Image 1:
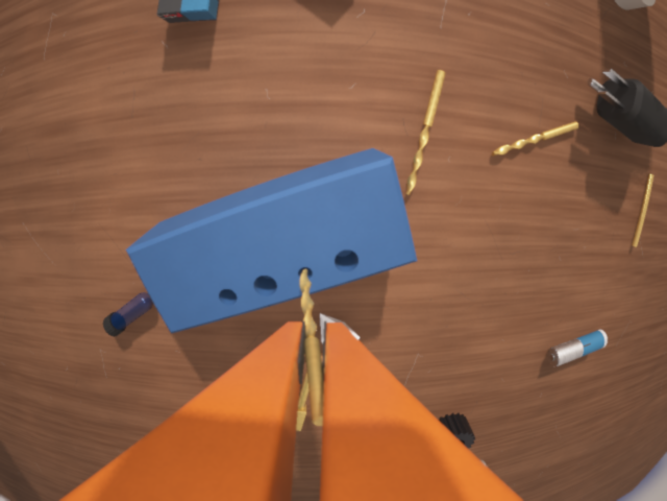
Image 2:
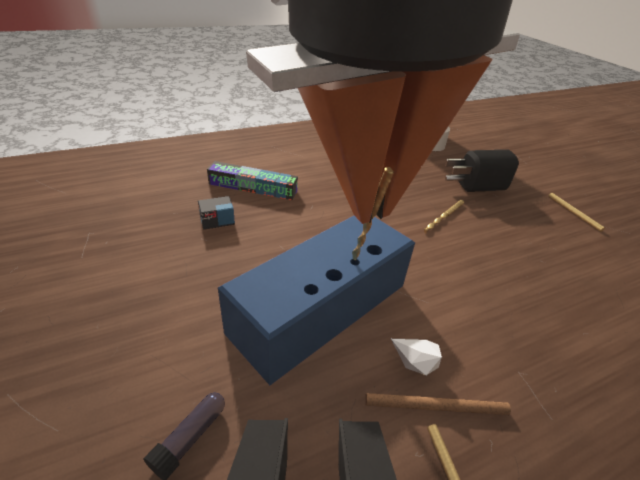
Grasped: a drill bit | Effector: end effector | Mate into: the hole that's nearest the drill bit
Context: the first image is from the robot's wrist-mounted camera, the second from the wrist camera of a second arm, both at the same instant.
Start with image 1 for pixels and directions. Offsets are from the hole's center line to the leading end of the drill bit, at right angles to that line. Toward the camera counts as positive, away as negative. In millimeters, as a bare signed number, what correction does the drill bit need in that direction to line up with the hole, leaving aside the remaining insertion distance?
-1.2

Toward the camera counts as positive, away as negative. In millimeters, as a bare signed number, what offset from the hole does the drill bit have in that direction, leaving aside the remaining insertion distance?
1.2

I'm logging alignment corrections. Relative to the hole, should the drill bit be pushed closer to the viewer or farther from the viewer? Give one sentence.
It should be pushed farther from the viewer.

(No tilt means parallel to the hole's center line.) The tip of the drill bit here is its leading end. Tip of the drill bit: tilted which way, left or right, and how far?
4° to the left

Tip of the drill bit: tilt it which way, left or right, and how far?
4° to the right

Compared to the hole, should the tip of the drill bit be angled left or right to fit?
Right.

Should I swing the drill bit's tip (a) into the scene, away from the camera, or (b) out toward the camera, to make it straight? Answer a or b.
a

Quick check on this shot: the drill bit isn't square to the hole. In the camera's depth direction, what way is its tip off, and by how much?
Toward the camera, 10°
